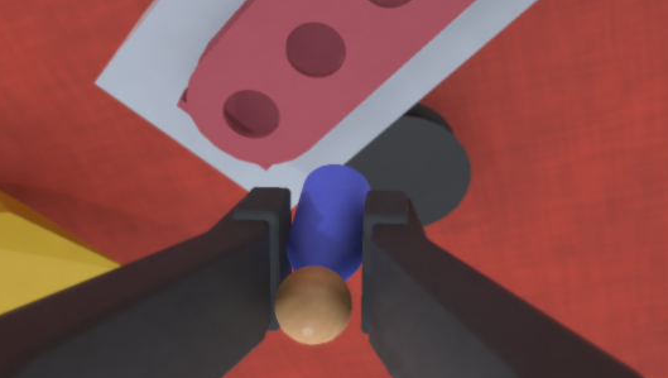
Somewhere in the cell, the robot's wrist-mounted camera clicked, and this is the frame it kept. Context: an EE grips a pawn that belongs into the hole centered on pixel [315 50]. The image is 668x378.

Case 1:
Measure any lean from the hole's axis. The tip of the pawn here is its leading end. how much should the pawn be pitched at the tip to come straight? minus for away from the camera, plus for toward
+5°
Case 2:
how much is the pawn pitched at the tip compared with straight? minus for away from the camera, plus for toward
-5°
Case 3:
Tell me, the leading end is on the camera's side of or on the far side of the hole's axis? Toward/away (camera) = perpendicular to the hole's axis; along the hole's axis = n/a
far side
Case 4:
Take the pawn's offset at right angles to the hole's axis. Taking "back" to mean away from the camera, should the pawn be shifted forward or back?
forward
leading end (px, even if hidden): (337, 192)
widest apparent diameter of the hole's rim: 61 px
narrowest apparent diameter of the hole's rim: 55 px
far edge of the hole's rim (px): (311, 77)
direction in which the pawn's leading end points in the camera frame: [0.07, -0.55, 0.83]
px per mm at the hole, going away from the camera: 3.3
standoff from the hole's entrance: 56 mm
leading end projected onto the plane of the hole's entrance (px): (350, 69)
